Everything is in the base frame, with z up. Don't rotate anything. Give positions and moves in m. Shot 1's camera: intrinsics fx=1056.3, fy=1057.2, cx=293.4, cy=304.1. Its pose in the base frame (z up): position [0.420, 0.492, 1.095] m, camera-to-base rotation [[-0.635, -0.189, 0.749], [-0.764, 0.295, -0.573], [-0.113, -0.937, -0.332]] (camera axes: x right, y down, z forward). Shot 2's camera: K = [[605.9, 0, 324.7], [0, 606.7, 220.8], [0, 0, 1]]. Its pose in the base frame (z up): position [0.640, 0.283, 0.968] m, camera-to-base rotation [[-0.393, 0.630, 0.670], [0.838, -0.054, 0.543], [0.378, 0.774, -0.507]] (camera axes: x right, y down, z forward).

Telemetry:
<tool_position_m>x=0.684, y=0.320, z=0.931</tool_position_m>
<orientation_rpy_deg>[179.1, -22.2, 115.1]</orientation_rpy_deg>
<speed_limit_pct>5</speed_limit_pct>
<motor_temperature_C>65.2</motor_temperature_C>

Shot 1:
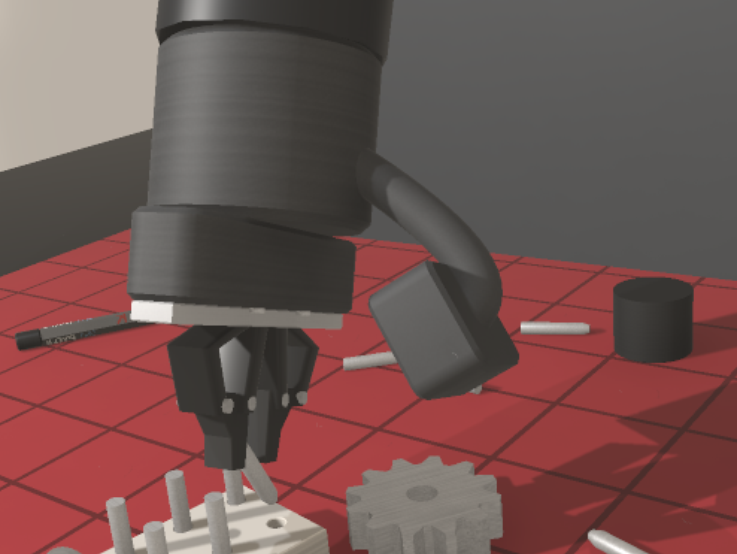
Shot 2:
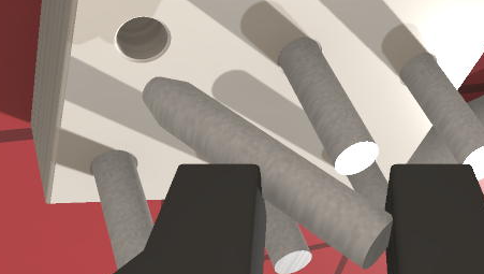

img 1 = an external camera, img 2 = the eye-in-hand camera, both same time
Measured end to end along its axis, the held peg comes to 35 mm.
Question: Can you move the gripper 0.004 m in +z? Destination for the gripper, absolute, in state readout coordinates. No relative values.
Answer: x=0.684, y=0.320, z=0.935
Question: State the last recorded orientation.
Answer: [179.1, -22.2, 115.1]
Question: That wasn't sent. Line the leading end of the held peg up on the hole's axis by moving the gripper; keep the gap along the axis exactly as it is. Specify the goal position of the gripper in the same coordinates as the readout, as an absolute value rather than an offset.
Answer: x=0.683, y=0.320, z=0.931
